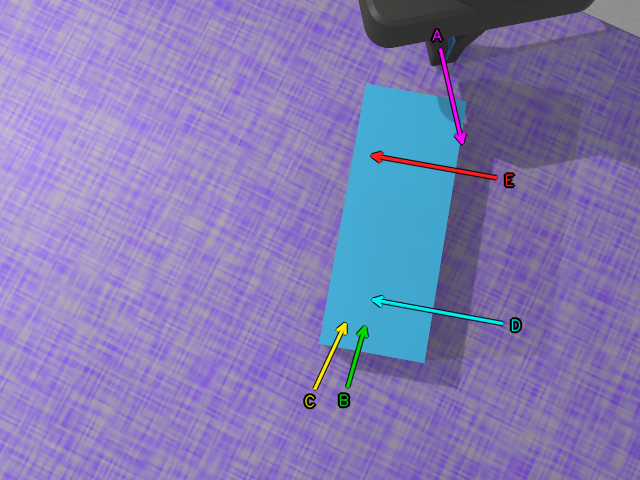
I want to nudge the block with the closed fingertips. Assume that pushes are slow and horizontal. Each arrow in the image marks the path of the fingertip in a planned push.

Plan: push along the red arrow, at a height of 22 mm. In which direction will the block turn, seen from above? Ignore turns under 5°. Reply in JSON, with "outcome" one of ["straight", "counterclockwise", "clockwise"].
{"outcome": "counterclockwise"}
